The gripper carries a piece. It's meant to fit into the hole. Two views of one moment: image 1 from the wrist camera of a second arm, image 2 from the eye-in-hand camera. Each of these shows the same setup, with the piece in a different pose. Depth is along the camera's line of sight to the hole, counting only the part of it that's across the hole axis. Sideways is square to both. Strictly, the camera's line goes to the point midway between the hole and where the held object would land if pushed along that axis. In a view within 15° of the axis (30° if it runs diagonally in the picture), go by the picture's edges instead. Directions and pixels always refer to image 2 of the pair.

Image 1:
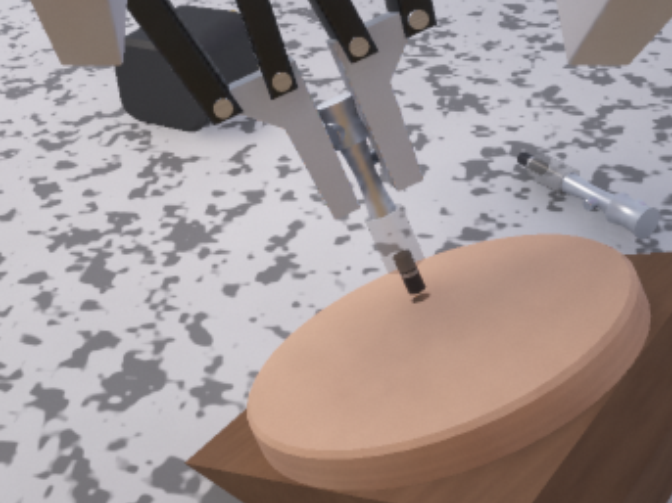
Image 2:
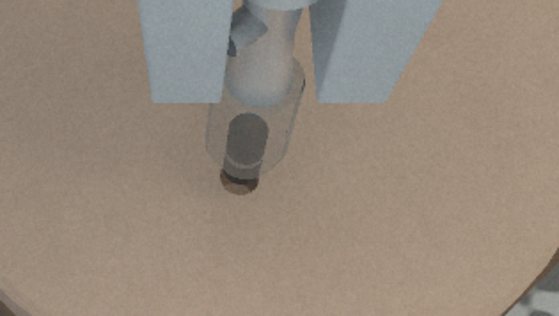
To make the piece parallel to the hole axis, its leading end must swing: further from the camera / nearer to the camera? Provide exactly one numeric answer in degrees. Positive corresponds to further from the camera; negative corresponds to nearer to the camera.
0.0
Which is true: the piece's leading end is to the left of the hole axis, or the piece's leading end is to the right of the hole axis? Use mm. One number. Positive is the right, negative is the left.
0
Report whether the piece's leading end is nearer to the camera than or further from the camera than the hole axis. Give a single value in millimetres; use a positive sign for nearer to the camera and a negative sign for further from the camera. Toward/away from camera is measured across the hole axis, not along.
0

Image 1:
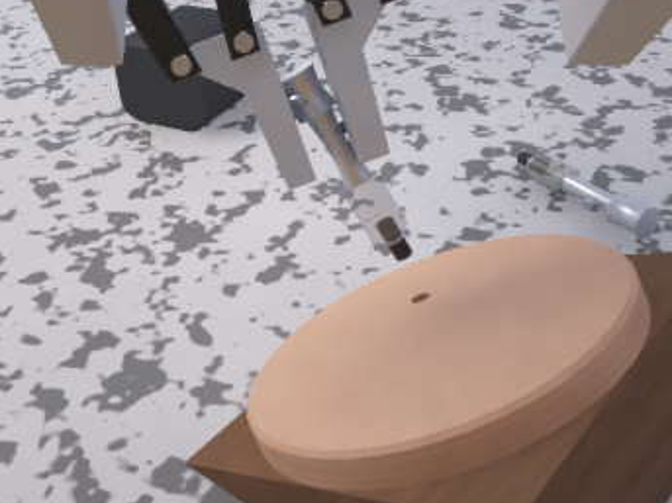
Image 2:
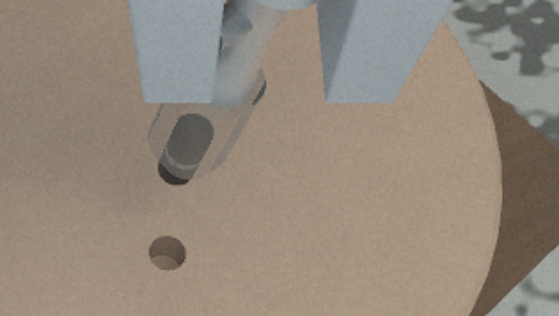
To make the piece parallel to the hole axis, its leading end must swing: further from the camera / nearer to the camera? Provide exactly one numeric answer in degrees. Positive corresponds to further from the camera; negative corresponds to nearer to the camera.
1.9
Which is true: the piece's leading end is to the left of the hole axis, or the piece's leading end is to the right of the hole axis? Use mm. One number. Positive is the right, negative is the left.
-1
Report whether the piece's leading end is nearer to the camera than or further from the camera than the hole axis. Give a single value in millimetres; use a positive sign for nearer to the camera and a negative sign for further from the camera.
-6

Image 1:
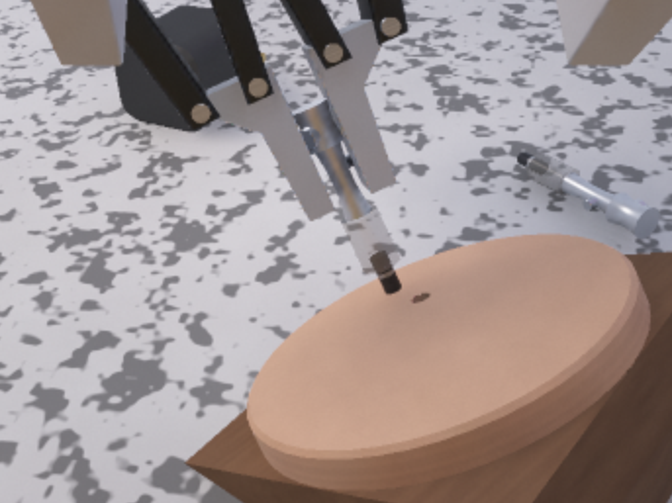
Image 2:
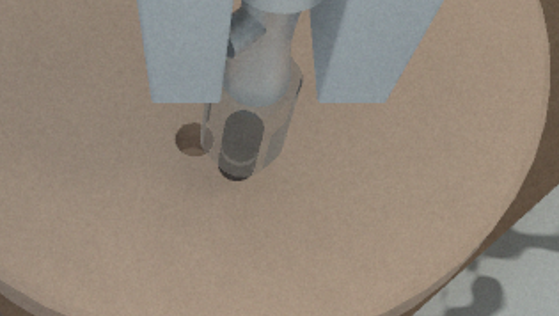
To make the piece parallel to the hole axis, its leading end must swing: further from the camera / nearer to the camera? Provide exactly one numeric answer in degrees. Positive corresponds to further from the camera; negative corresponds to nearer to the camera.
-1.0
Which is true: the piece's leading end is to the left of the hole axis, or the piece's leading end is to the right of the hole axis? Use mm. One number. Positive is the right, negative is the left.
6
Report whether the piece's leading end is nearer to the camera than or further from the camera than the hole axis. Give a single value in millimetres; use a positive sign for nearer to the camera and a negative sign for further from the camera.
4

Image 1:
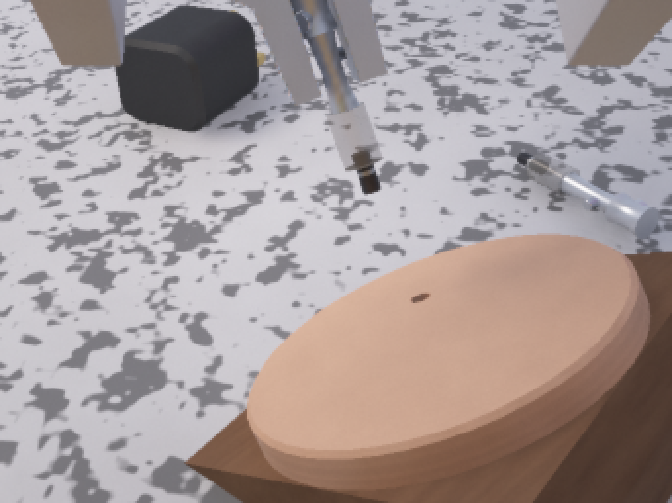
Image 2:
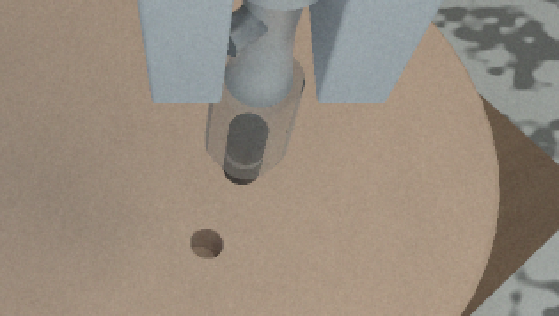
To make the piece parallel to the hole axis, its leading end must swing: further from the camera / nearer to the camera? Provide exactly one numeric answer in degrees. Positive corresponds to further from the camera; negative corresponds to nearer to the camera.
-2.6
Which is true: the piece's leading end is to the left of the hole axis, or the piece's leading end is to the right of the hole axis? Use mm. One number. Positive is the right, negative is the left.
1
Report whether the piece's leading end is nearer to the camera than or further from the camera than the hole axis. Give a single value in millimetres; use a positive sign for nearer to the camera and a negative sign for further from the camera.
2

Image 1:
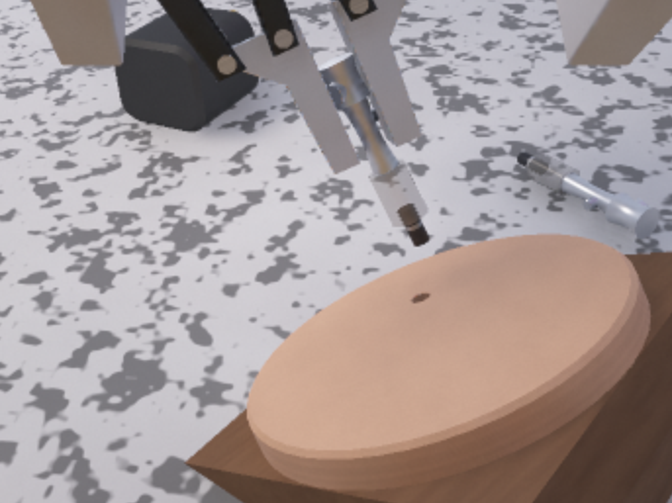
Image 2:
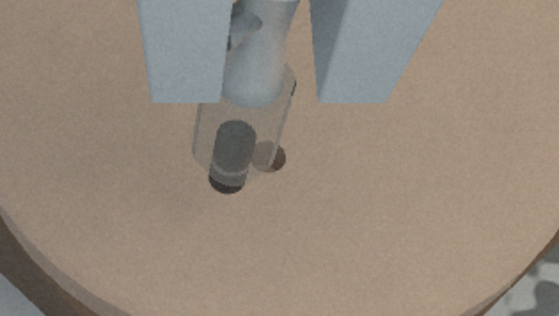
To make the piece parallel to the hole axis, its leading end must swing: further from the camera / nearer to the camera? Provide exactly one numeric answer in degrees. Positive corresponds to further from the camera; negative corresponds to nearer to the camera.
2.0
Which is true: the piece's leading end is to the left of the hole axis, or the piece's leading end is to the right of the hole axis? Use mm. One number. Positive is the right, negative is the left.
-5
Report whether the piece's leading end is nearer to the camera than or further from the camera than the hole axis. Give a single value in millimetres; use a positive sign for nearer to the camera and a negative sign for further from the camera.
10

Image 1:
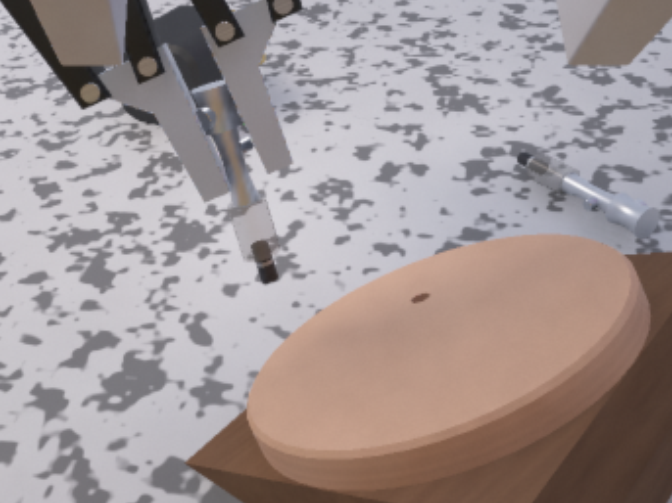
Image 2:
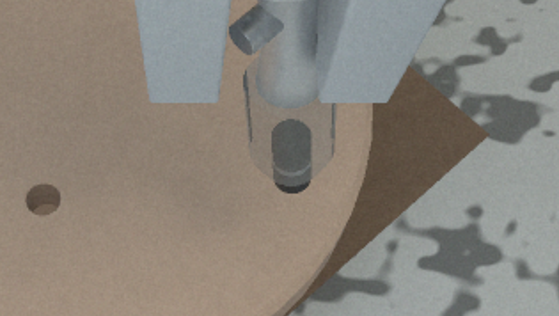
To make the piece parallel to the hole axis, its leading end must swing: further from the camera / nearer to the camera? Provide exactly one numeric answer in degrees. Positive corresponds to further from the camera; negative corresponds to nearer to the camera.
2.8
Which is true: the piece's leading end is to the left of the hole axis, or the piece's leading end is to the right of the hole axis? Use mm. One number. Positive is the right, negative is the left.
34
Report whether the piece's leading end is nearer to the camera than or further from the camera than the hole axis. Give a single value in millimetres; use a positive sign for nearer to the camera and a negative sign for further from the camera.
5
